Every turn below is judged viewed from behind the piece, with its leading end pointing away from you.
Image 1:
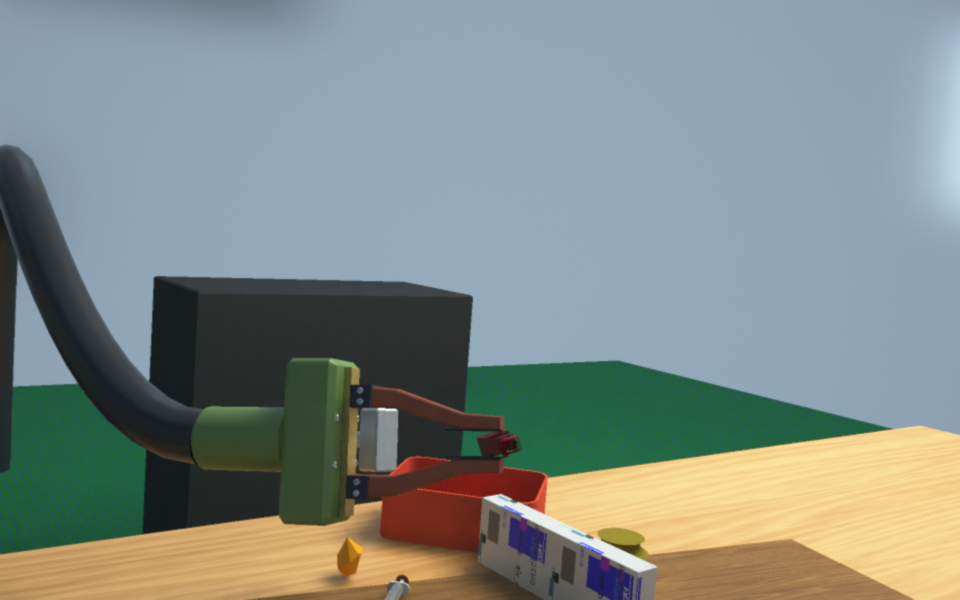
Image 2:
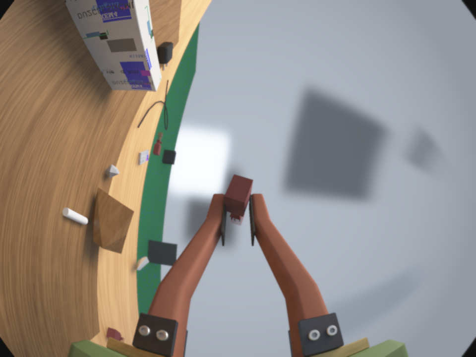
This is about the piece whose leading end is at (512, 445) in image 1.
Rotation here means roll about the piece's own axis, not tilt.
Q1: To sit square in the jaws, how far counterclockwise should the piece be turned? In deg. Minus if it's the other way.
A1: 19
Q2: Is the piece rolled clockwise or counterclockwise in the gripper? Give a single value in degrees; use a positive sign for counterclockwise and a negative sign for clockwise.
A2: -19
